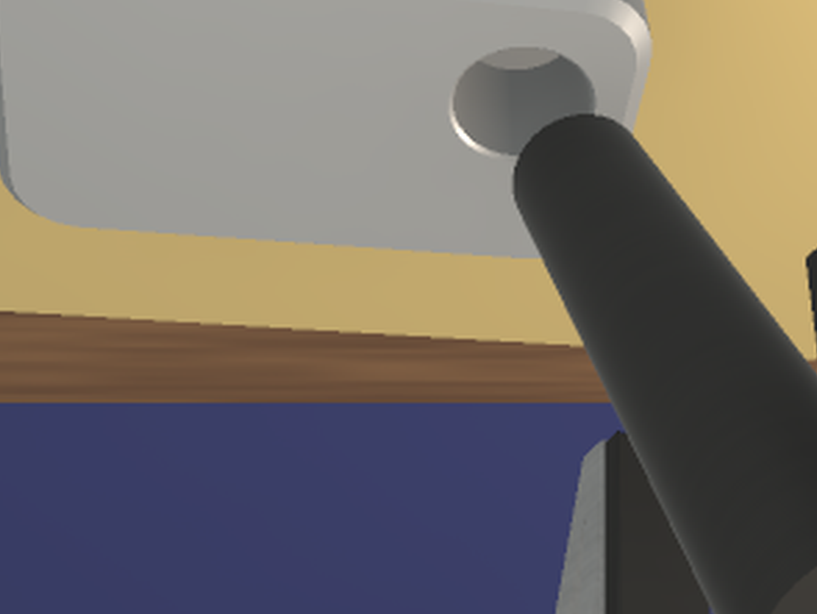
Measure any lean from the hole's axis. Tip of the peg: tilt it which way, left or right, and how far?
11° to the right

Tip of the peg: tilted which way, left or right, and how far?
11° to the left

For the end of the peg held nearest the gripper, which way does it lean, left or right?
right

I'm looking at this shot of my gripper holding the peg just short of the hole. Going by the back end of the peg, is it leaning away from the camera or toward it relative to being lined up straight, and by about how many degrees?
Toward the camera, 18°

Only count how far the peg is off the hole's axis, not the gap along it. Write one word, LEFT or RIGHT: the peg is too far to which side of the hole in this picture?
RIGHT

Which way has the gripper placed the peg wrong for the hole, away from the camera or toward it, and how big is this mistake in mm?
Away from the camera, 5.8 mm.

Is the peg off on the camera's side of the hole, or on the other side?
the other side
